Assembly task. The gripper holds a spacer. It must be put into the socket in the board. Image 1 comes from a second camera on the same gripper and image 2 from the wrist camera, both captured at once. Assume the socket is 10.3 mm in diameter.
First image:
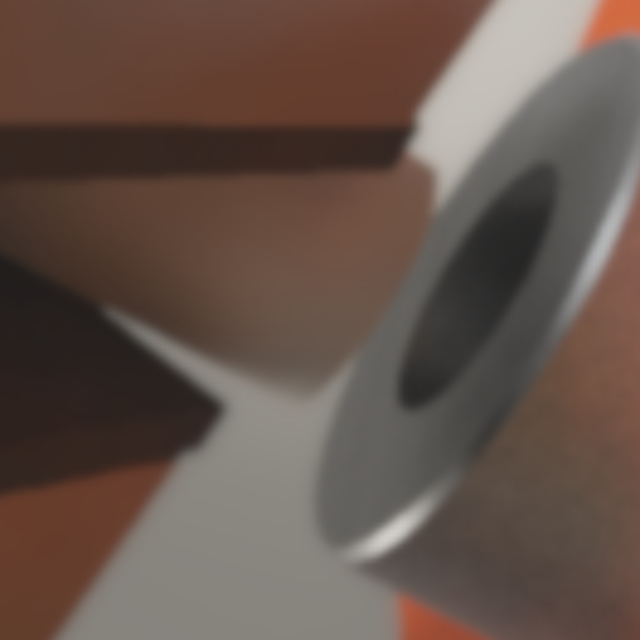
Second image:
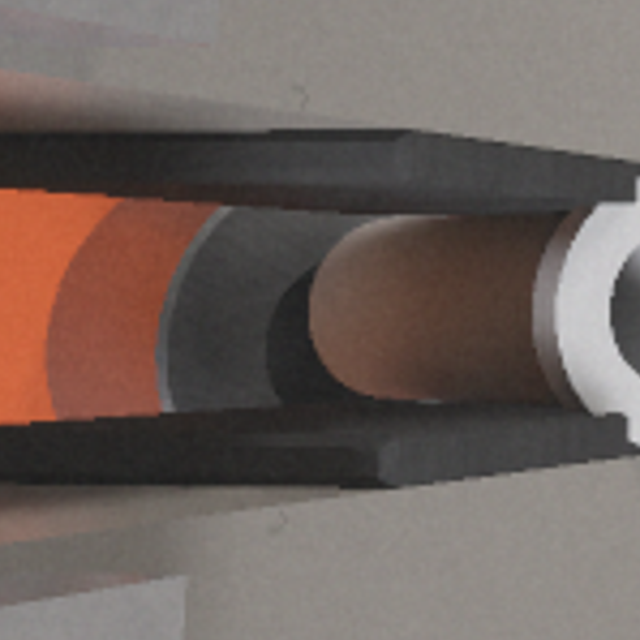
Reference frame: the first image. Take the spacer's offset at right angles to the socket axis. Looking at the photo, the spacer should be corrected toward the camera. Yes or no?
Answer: Yes
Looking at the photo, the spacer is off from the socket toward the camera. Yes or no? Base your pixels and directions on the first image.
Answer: No
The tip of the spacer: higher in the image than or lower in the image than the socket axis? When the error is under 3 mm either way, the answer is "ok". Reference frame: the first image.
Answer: ok
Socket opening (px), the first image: (477, 284)
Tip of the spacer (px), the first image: (361, 283)
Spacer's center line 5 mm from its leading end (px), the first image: (242, 218)
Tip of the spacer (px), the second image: (394, 307)
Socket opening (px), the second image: (354, 345)
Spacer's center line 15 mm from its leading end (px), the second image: (547, 308)
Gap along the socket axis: 4 mm
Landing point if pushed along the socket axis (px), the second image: (361, 307)
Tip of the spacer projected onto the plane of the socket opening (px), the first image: (444, 329)
